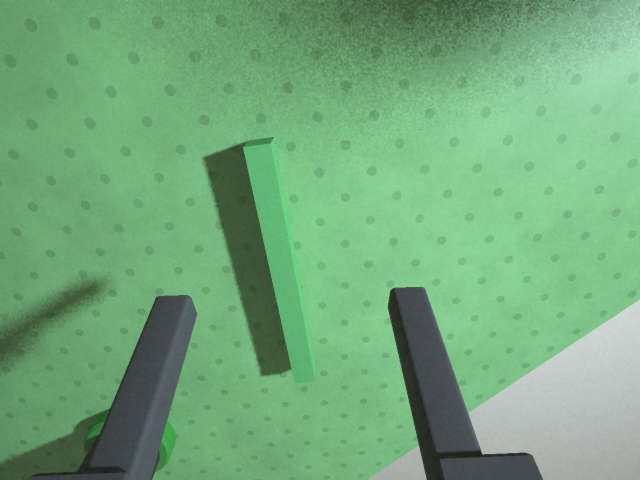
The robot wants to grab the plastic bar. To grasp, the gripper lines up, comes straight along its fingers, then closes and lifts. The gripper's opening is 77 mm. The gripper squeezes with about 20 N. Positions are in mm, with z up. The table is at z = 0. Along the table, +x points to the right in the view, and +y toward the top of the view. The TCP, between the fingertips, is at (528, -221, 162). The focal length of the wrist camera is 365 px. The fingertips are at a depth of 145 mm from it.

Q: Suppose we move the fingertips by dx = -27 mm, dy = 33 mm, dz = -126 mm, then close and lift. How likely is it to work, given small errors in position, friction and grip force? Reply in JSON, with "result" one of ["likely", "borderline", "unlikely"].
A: {"result": "unlikely"}

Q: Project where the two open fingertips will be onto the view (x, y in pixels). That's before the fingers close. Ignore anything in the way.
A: (200, 155) and (315, 152)

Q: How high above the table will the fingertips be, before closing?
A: 36 mm
